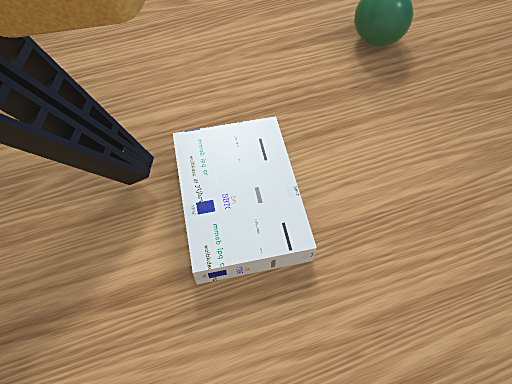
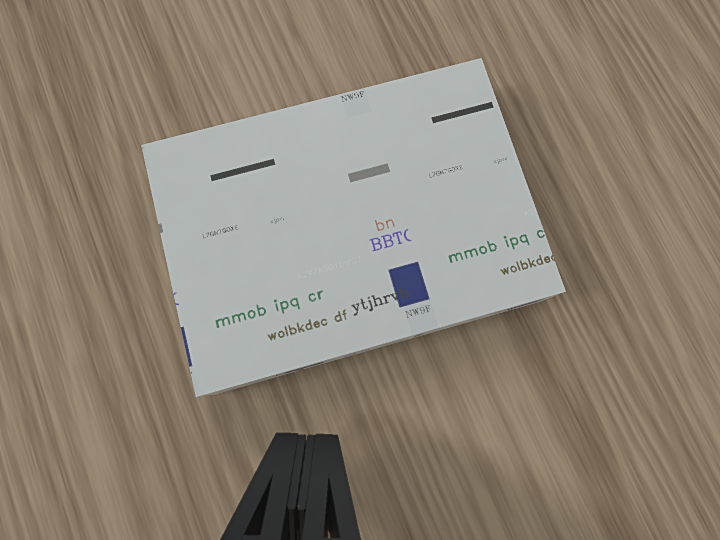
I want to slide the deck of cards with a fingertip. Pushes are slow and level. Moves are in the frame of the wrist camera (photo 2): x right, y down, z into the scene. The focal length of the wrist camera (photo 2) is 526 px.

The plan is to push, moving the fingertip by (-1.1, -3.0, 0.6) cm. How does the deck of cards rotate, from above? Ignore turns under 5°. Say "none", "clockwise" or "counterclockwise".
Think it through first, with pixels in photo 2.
The push goes from (307, 461) to (261, 316).
In photo 2, it goes mostly up.
The center of mass is at (348, 226).
The push's line passes left of the center of mass.
Pushing up, left of the center of mass, turns it clockwise.
Answer: clockwise
